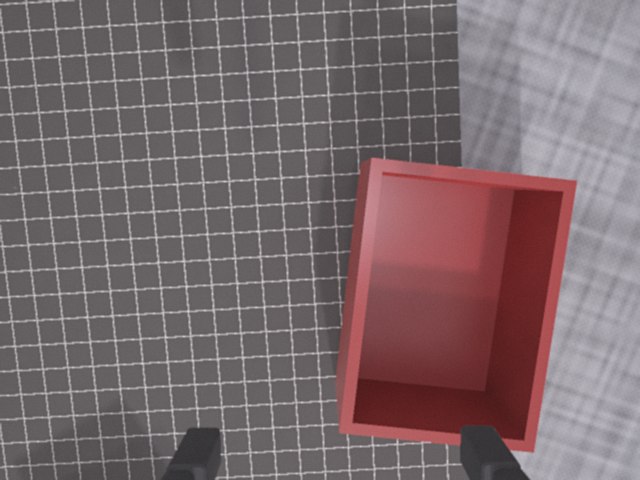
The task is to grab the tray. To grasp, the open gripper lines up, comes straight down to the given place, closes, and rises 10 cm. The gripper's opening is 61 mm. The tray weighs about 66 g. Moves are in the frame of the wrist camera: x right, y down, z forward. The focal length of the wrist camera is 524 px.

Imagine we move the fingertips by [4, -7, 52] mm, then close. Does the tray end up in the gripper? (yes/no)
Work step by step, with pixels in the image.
Open fingertips: [260, 369] and [432, 368]
Their height above the table: 40 mm
Way in: clear.
The fingers overlap it by 7 mm from their tips.
Width at the pads: 4 mm
Once gripped, the pads press on it head-on.
Weight: about 66 g
Center of mass: [436, 292], 42 mm horizontally from the middle of where it's gripped
The pads can hold that.
Answer: yes

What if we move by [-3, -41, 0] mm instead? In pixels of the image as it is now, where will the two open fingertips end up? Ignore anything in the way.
[209, 284] and [447, 283]

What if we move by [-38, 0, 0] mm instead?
[71, 445] and [309, 444]
